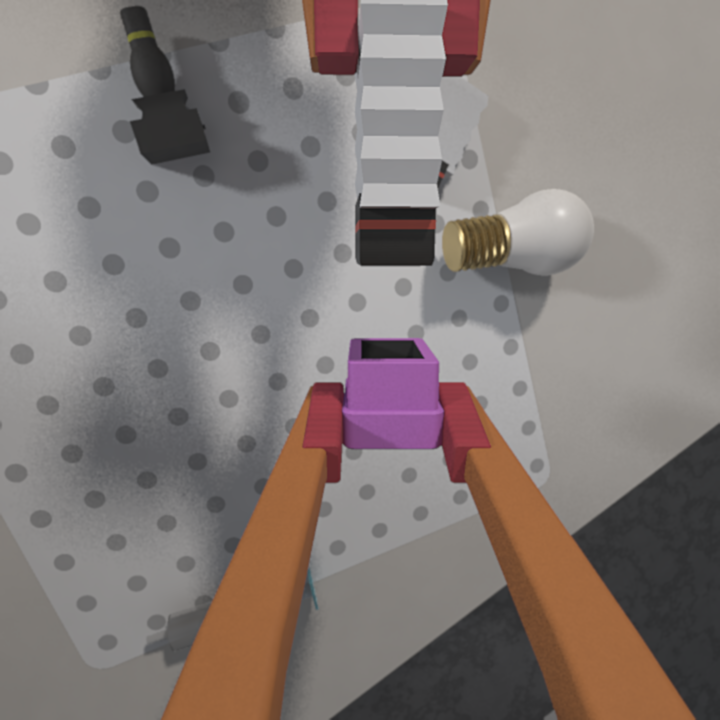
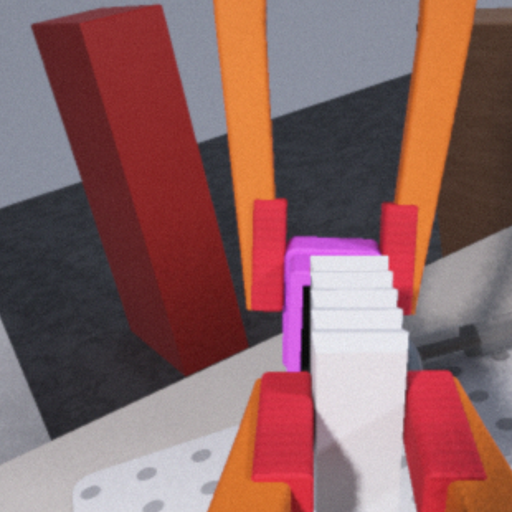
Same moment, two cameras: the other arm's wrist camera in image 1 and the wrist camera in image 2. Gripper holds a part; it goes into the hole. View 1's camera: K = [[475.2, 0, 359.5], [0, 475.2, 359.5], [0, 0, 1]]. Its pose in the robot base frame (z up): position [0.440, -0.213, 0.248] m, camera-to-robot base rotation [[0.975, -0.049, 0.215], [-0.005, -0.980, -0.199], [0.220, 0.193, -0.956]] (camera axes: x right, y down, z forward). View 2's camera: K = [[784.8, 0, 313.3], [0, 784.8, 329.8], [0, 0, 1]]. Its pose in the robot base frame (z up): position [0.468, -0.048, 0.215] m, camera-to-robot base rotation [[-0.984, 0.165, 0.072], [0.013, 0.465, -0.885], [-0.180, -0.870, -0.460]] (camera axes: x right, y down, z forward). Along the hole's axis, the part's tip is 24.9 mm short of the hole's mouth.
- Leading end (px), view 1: [390, 264]
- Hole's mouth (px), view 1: [389, 348]
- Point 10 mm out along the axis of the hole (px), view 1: [390, 315]
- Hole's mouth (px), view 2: [332, 333]
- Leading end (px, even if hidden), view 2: [345, 310]
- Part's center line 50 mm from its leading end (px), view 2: [358, 429]
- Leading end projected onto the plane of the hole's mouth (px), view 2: [341, 270]
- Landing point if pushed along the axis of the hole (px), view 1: [389, 362]
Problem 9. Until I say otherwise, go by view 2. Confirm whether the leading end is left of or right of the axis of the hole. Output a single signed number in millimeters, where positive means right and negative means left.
4
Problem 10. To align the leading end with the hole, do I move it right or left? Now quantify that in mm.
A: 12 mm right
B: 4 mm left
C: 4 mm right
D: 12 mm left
B
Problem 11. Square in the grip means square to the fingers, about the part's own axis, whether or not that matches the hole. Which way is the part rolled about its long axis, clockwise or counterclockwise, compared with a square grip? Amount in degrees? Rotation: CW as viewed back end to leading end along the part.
0°
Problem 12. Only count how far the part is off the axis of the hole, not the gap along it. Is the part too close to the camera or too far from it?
Too close
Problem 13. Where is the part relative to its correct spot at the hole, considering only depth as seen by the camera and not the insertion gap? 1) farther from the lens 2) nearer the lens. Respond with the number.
2
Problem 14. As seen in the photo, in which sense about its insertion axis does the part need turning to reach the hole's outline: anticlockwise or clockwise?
clockwise
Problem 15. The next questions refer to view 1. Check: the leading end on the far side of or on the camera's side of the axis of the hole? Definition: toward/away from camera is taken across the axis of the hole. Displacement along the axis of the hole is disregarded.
Camera's side
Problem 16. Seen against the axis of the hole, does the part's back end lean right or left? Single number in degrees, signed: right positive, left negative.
0
